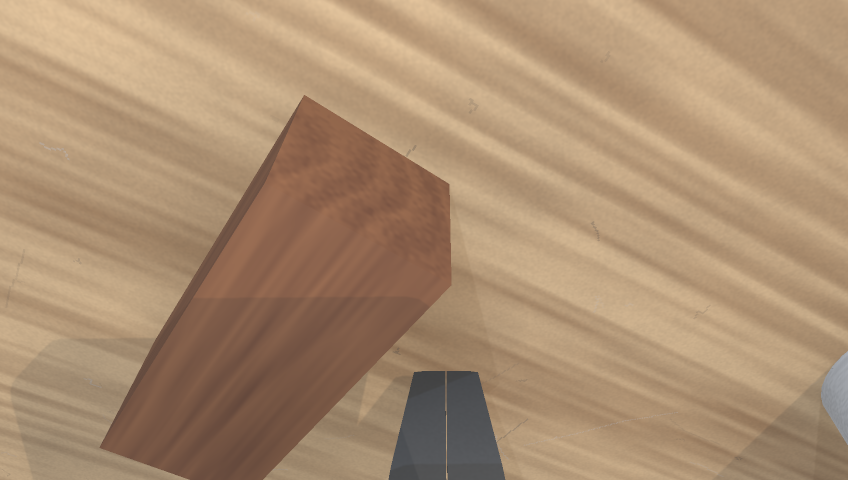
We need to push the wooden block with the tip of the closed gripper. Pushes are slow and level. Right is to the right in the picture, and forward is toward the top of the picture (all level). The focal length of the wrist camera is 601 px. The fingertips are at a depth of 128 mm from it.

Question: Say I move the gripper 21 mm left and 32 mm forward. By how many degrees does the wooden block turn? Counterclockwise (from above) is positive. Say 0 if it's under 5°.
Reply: 29

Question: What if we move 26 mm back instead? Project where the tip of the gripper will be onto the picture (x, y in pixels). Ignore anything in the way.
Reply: (443, 450)
